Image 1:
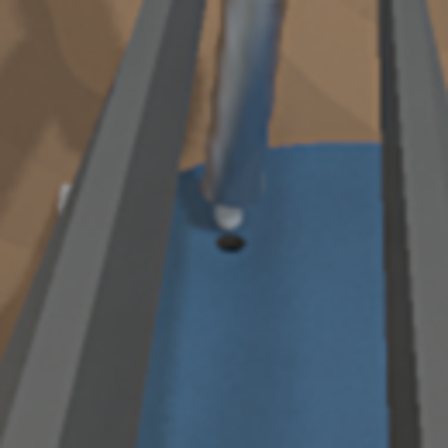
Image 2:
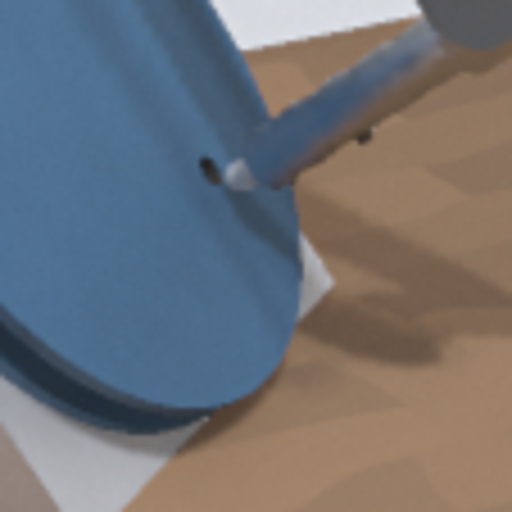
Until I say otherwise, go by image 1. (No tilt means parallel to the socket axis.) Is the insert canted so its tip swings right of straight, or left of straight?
Left
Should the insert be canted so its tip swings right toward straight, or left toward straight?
Right
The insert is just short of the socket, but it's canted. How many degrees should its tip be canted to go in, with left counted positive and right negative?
-5°
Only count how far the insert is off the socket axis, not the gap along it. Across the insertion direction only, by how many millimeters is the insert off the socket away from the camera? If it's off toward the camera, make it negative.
+3 mm
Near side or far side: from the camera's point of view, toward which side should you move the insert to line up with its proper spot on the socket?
Near side
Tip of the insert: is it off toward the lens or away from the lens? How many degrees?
Away from the lens, 3°
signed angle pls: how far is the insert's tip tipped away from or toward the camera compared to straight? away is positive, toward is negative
+3°
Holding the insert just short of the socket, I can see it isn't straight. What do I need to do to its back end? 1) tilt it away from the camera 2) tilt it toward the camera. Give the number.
1
